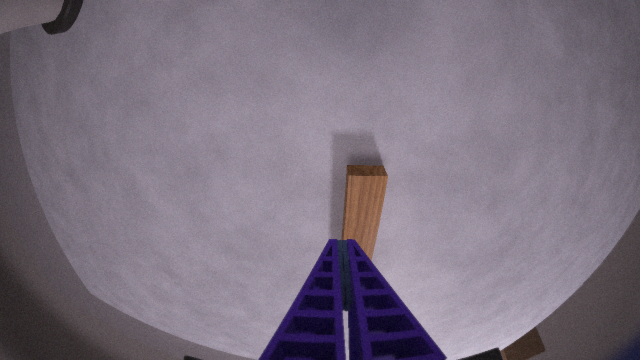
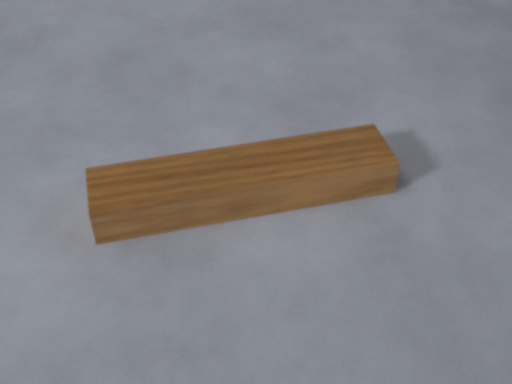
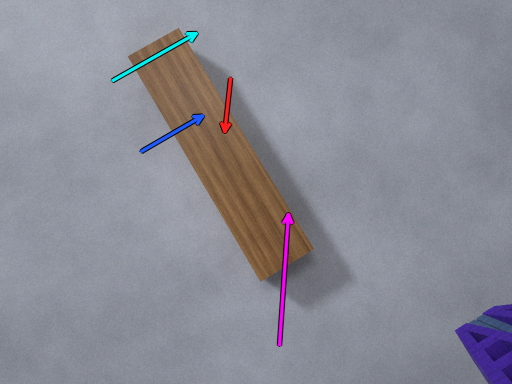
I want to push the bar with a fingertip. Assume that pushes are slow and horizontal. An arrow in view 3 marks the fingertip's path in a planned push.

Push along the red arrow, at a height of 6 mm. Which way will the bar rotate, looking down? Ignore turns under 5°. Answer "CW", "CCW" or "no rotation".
CCW
